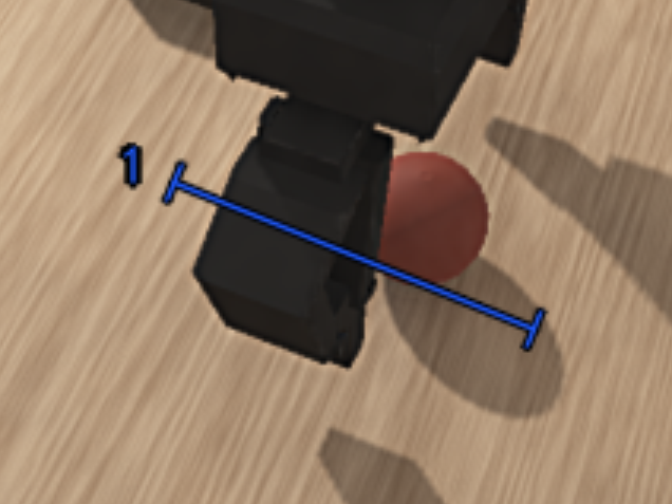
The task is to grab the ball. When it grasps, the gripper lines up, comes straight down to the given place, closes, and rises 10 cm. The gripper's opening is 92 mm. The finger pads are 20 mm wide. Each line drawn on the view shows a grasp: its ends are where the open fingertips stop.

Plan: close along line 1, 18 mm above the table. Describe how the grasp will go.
A finger catches its edge, and pushes it aside.
